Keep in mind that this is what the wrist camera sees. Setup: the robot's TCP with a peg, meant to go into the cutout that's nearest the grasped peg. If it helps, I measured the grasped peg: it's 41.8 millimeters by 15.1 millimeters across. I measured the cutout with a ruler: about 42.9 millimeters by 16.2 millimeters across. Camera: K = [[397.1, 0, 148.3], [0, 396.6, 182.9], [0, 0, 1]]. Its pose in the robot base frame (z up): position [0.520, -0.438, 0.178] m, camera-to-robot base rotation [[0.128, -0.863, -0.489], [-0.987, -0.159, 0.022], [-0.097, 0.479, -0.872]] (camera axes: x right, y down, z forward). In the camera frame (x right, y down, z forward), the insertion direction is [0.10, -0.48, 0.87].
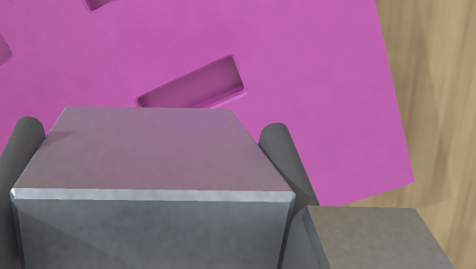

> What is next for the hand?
Swing the peg's back end 6° to the left and 3° toward the bottom of the picture, pivoting on its leading end. Turn it 27° anticlockwise, as seen from its back end. Shift the peg 10.8 mm to the right and 9.1 mm toward the bottom of the picture. Then slide it straight in.
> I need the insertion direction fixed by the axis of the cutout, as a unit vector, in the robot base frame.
[0.00, 0.00, -1.00]
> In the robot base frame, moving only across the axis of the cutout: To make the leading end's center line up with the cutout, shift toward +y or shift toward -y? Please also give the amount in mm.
-y, 11.9 mm
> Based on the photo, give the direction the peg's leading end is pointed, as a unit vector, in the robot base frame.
[-0.07, 0.11, -0.99]
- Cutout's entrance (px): (189, 96)
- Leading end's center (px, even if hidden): (148, 134)
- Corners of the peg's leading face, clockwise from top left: (69, 108), (227, 111), (221, 159), (72, 157)
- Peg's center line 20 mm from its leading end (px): (149, 165)
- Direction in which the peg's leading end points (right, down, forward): [-0.02, -0.43, 0.90]
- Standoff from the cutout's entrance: 66.4 mm
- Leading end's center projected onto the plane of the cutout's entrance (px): (164, 73)
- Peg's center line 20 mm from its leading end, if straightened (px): (139, 169)
